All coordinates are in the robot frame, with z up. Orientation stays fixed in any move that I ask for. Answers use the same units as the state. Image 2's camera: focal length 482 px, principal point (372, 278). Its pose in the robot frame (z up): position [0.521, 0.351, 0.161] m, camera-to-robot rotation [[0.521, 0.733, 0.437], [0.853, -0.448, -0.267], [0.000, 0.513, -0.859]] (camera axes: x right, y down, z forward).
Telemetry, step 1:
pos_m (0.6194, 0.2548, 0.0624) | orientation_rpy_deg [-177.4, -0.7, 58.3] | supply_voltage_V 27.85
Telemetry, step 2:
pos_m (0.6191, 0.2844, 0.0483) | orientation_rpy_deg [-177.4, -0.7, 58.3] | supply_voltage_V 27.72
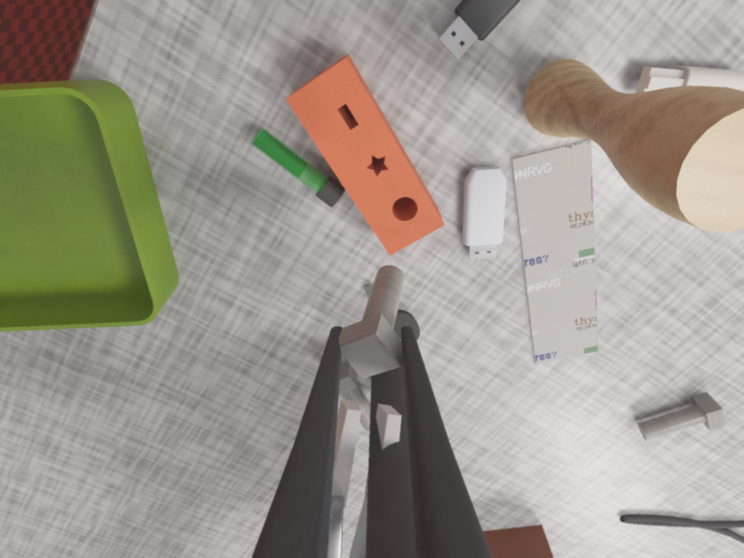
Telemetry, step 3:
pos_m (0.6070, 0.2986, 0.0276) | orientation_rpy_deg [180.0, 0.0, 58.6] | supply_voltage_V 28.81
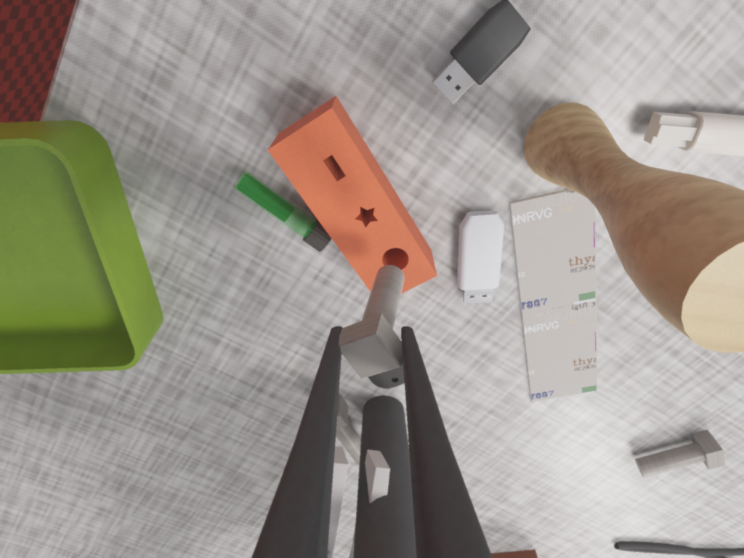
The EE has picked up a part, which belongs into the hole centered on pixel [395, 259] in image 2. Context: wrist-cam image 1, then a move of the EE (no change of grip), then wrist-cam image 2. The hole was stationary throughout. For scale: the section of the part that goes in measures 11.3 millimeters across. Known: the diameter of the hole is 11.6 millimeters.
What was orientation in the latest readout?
[180.0, 0.0, 58.6]
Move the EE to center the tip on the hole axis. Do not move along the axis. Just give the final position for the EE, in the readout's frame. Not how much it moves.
(0.6108, 0.2997, 0.0276)
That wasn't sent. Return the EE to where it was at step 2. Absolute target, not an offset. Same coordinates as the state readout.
(0.6191, 0.2844, 0.0483)
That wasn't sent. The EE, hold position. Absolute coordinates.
(0.6070, 0.2986, 0.0276)
